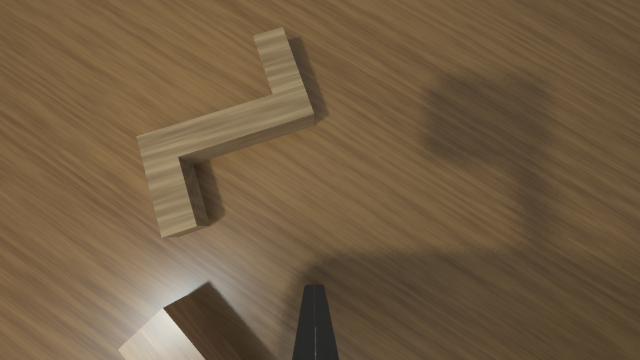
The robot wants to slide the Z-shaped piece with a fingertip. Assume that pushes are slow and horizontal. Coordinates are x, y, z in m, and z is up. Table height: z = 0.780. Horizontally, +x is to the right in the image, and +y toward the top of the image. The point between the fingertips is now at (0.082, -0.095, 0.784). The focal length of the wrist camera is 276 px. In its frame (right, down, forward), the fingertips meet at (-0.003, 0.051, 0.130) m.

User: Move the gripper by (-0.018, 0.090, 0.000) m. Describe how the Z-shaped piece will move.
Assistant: It slides, and turns counterclockwise by about 15° (seen from above).
